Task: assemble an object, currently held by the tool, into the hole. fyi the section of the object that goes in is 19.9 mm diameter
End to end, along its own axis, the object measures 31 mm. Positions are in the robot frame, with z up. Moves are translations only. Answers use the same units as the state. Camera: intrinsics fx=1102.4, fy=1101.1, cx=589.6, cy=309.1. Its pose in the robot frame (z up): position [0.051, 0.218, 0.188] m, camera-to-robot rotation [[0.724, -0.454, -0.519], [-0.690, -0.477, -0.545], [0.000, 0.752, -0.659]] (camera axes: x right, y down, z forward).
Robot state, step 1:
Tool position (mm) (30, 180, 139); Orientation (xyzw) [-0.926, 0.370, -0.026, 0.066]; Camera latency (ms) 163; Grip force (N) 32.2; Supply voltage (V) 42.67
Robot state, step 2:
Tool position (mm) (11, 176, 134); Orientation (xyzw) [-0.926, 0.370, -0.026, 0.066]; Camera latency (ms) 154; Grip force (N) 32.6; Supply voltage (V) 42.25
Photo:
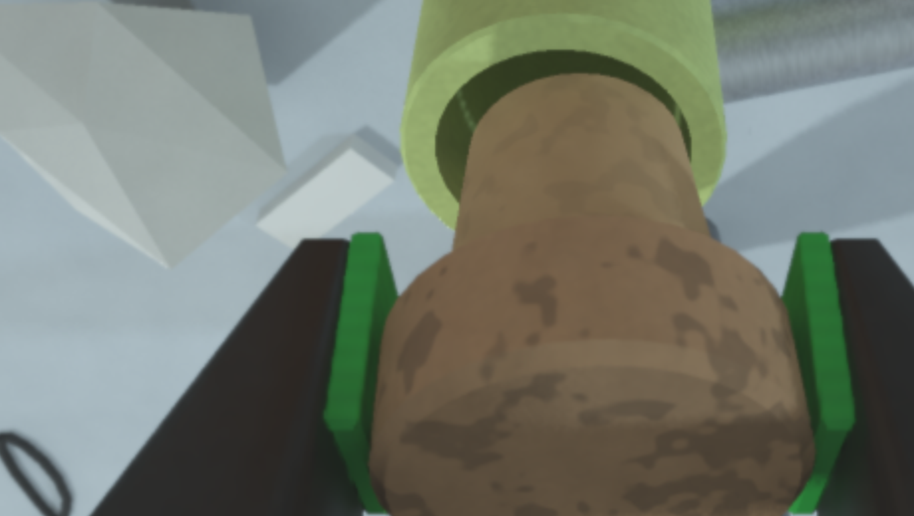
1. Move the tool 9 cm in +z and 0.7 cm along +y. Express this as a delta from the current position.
(0, 7, 90)
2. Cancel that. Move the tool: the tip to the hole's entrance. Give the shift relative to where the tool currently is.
(-1, 1, -1)
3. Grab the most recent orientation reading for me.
[-0.926, 0.370, -0.026, 0.066]
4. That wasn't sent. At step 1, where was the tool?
(30, 180, 139)
